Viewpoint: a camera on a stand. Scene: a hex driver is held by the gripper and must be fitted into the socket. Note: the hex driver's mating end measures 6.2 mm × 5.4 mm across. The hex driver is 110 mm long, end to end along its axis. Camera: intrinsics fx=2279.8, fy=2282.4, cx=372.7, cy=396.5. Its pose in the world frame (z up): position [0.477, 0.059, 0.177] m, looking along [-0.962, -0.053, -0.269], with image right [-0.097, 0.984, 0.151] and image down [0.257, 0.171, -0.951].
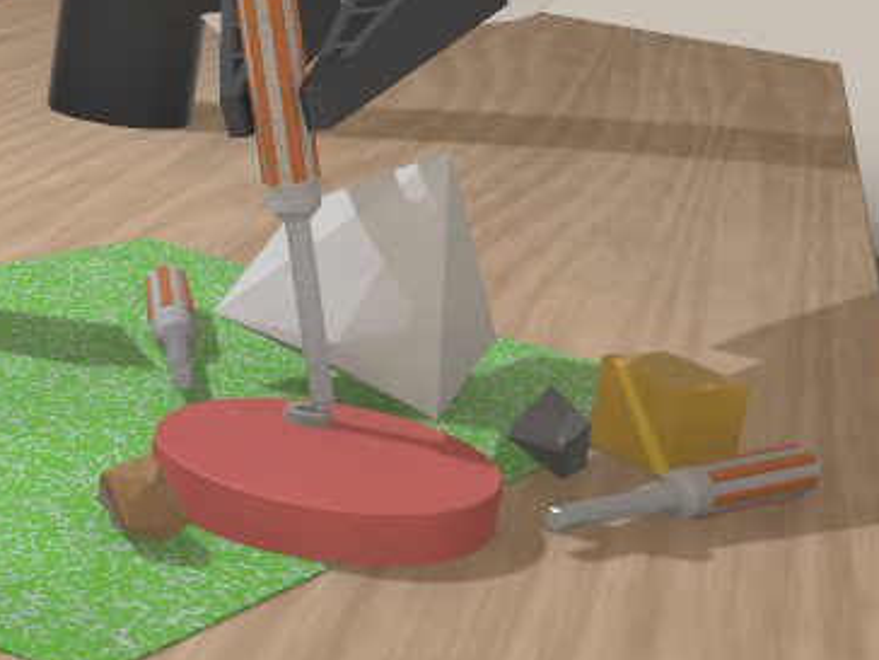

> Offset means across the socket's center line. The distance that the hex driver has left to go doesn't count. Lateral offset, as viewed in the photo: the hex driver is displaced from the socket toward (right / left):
Right

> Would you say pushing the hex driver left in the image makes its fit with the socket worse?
No

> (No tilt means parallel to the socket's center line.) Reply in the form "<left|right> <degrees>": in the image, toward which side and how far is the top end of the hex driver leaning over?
left 16

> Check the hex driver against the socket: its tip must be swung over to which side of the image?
Left

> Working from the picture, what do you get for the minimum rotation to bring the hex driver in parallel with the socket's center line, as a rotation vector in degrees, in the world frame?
[-16, 0, 0]

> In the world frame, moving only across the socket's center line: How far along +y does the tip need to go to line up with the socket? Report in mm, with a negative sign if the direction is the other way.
-3

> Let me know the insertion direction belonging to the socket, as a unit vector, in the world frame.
[0.00, 0.00, -1.00]

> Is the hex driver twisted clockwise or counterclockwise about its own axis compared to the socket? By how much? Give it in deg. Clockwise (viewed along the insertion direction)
Can't tell exactly from this view: somewhere between 28° clockwise and 18° counterclockwise. A closer look or another angle would help.

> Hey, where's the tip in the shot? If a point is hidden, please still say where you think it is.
[323, 403]

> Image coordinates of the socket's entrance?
[308, 409]

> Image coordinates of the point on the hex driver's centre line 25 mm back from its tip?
[309, 307]

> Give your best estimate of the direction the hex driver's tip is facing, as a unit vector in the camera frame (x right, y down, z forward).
[0.13, 0.96, 0.25]

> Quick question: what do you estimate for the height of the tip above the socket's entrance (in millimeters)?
2

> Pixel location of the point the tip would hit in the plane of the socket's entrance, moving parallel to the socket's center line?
[321, 411]

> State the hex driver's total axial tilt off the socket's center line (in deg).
16
